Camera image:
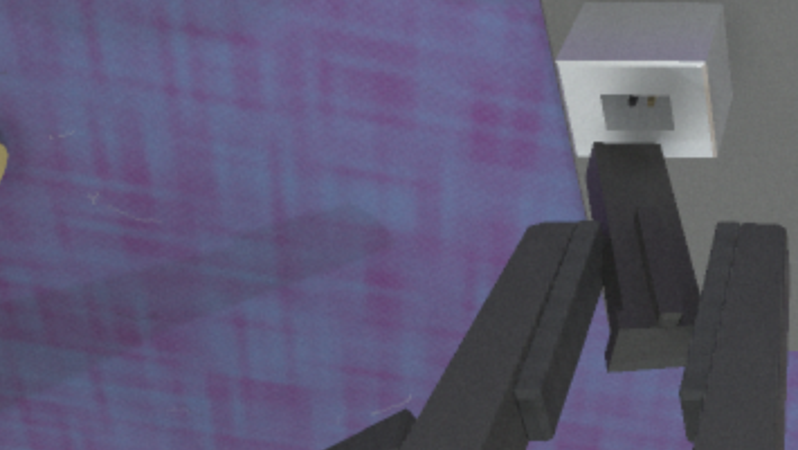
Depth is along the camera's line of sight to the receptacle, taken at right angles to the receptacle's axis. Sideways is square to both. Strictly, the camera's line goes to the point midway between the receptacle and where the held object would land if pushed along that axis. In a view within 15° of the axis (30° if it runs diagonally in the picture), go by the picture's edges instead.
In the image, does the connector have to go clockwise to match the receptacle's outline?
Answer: No.

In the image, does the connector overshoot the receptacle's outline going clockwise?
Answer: Yes.

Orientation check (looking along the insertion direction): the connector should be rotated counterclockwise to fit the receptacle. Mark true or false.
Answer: True

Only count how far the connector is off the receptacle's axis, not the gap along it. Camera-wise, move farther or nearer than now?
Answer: Nearer

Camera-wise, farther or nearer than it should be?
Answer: Farther

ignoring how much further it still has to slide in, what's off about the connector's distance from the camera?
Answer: it's too far

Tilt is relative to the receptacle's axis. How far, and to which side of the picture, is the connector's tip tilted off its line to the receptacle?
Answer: 20° to the left

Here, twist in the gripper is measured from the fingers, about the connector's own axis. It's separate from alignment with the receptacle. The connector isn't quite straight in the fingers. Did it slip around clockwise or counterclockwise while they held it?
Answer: It slipped around clockwise, 19 degrees.

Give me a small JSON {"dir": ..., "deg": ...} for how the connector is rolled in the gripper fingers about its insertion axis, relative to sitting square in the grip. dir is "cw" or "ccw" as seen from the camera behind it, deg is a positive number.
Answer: {"dir": "cw", "deg": 19}
